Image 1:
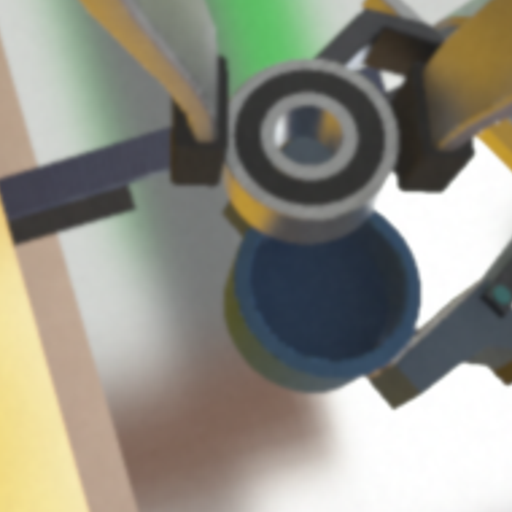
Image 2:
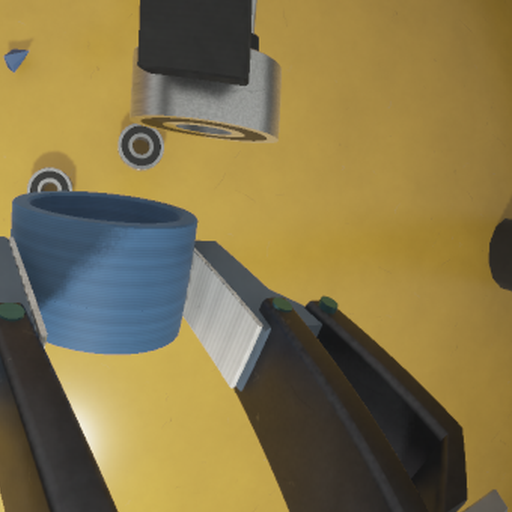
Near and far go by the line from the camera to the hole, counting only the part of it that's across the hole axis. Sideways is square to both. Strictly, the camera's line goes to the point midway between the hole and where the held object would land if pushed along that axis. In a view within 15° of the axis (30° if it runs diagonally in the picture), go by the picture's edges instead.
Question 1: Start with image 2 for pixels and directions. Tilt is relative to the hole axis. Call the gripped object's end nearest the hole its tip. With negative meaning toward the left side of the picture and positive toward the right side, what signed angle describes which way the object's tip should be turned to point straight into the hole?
+2°
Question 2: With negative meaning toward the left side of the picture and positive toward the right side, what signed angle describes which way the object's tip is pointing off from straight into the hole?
-2°
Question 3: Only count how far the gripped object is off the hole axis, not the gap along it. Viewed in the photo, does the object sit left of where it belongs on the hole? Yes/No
No
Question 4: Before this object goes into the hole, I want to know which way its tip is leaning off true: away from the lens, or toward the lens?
Toward the lens
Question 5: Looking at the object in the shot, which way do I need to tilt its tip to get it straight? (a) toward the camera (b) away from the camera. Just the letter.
b
